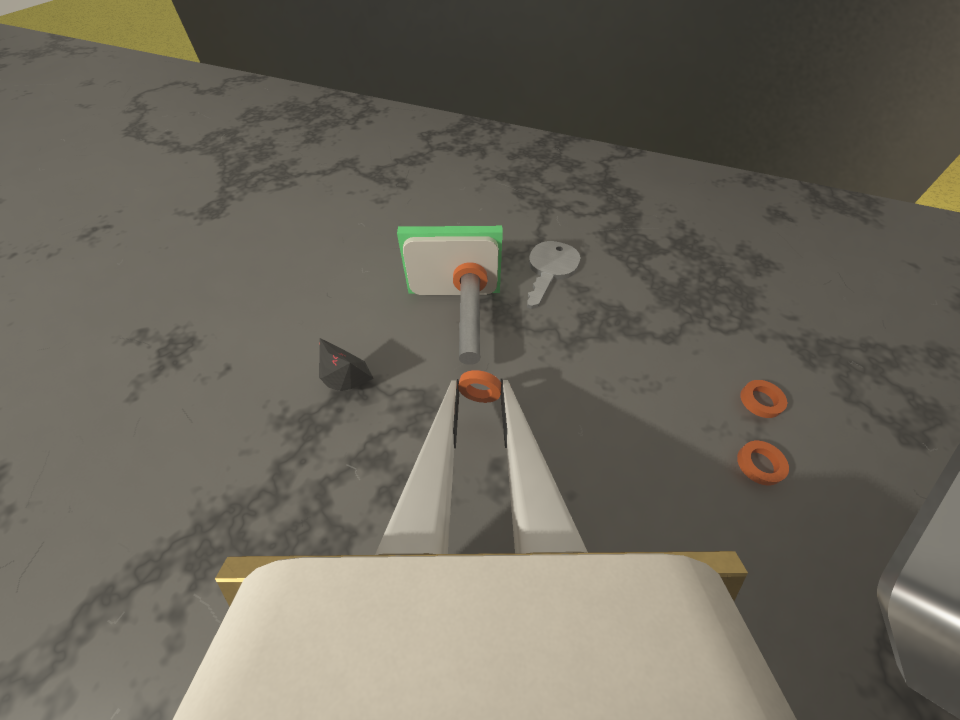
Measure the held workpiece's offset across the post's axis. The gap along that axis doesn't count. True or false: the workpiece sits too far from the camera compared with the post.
False

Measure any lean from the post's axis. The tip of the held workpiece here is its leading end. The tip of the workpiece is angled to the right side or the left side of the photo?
It is angled to the right side.

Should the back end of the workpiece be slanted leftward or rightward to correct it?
It should be slanted rightward.

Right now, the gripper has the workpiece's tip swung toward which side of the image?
Right

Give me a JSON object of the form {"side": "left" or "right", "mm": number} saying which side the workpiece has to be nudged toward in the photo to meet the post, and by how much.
{"side": "left", "mm": 4.7}

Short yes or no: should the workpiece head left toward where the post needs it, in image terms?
Yes

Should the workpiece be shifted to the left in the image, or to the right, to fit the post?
It should be shifted to the left.
